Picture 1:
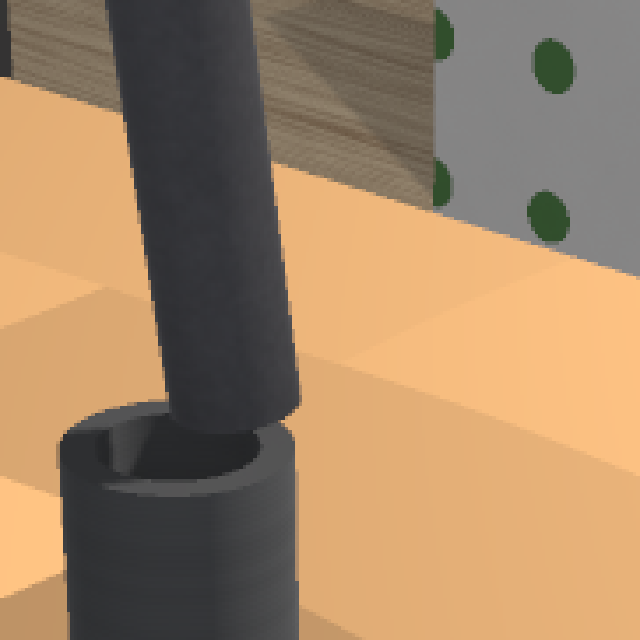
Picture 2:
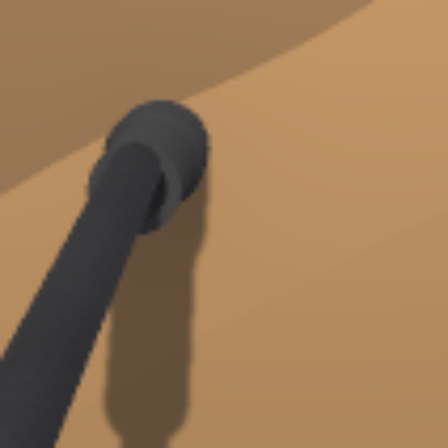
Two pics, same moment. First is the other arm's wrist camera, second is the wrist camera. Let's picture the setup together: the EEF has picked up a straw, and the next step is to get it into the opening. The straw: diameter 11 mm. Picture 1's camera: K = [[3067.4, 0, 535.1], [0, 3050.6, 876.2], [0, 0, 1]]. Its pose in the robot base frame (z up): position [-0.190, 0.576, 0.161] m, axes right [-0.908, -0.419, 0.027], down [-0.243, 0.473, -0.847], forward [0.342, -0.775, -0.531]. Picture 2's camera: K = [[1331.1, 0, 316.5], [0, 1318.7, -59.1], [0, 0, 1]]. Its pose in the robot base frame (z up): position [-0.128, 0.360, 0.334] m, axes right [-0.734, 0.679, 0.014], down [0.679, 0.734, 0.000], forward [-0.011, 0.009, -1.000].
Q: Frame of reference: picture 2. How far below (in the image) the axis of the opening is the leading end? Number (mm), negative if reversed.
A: -5.0

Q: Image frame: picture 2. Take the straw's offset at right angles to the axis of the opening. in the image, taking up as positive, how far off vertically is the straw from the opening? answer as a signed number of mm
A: +5.0 mm

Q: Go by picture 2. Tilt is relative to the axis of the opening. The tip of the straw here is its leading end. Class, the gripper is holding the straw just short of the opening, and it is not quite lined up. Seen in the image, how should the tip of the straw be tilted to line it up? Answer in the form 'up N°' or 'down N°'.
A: down 6.2°

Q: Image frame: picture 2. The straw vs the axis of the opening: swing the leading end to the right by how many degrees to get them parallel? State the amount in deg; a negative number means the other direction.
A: -0.4
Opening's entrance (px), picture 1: [177, 446]
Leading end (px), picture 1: [235, 404]
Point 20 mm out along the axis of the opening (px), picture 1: [168, 215]
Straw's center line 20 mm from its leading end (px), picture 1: [202, 174]
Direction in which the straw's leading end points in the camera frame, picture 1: [0.08, 0.83, 0.56]
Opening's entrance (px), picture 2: [134, 189]
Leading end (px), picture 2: [134, 168]
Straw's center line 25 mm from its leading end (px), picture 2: [117, 205]
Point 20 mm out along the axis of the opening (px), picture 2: [121, 208]
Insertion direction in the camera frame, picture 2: [-0.01, 0.00, 1.00]
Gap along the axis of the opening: 3.3 mm
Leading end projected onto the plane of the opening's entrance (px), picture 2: [136, 165]
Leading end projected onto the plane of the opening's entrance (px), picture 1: [236, 440]

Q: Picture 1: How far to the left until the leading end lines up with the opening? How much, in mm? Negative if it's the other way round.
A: 4.9
